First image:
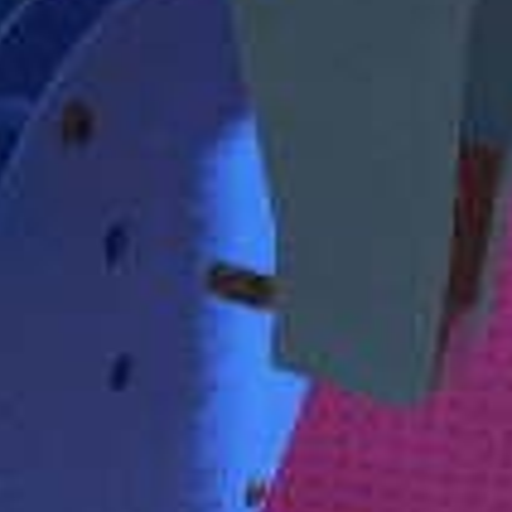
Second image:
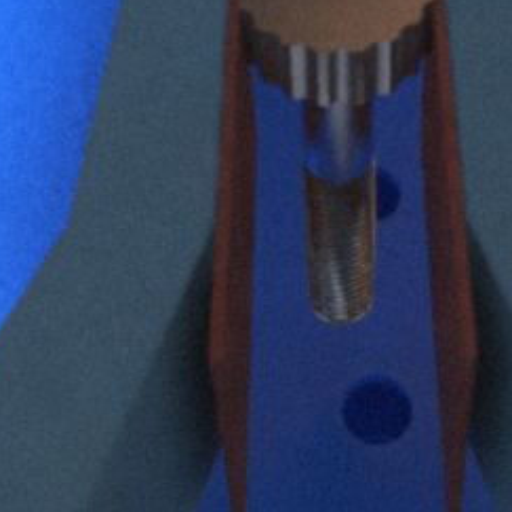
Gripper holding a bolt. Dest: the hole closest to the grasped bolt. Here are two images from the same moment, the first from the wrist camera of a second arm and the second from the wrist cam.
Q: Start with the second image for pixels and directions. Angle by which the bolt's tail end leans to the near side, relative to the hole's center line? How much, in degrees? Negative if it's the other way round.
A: -3.4
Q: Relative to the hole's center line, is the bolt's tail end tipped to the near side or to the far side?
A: Far side
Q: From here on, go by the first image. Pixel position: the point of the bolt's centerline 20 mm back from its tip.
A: (323, 311)
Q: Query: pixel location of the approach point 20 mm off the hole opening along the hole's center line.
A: (224, 269)
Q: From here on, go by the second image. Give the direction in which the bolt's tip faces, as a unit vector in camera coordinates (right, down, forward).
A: [0.02, 0.73, 0.68]
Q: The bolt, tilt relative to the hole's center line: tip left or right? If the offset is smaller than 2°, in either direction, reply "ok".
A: ok
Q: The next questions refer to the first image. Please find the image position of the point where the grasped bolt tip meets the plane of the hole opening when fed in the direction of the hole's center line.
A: (127, 256)
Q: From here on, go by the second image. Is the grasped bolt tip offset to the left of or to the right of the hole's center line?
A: Left
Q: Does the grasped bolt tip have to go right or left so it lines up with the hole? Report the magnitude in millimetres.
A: 3 mm right
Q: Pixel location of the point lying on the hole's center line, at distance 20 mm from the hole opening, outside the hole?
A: (376, 311)
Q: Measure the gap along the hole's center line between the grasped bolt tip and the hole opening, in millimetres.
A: 16
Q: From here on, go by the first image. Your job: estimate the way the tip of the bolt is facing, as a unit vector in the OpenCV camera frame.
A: [-0.86, -0.33, 0.38]
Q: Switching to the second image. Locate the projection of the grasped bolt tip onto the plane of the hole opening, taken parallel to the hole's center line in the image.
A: (344, 375)
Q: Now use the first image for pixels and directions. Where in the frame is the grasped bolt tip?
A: (211, 276)
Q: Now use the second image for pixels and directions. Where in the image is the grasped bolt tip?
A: (341, 297)
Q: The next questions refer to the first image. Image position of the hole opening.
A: (116, 243)
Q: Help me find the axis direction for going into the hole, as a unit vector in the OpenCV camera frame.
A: [-0.87, -0.28, 0.40]
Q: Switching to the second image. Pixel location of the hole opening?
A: (377, 409)
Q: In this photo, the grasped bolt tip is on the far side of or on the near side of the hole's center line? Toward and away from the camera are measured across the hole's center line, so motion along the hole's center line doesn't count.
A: Far side
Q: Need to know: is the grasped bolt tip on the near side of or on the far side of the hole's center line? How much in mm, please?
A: 3 mm to the far side
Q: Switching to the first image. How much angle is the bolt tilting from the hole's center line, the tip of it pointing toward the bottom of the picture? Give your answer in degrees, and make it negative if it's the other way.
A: -3.3
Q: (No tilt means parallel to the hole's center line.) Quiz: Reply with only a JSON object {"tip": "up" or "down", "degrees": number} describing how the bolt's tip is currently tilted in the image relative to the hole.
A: {"tip": "up", "degrees": 3.3}
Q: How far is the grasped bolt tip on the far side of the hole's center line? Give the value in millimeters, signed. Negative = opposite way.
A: 4
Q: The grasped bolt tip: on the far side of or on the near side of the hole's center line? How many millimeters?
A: 4 mm to the far side
